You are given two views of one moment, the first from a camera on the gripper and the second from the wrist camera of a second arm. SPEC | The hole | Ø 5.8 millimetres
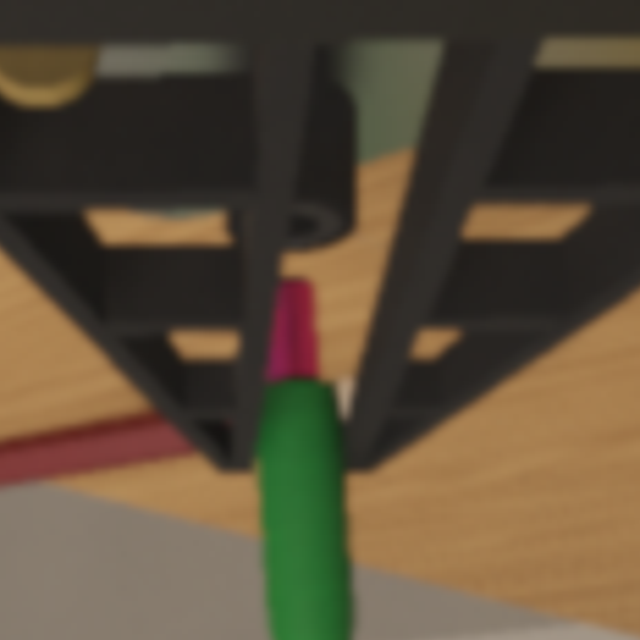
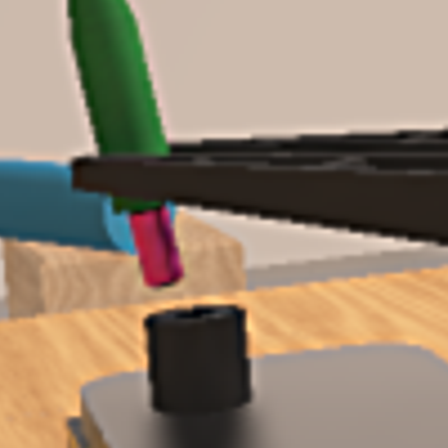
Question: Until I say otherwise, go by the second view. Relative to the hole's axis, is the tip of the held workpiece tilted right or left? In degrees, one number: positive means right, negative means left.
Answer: 9
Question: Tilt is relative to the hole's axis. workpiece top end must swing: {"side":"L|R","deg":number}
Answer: {"side":"R","deg":9}
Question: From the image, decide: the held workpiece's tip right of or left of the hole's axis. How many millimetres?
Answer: Left, 3.4 mm
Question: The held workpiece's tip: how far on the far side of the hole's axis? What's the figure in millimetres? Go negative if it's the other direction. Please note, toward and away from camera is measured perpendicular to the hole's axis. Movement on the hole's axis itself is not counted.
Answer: 2.1
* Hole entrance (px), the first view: x=291, y=226
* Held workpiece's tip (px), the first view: x=287, y=279
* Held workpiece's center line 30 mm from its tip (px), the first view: x=308, y=575
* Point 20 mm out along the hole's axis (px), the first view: x=293, y=422
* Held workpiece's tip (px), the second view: x=165, y=285
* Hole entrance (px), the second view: x=194, y=314
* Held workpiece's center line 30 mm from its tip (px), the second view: x=111, y=64
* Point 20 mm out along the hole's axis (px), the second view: x=182, y=163
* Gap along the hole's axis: 3.8 mm
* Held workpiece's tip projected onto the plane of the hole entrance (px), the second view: x=168, y=313
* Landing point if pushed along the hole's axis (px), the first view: x=287, y=243
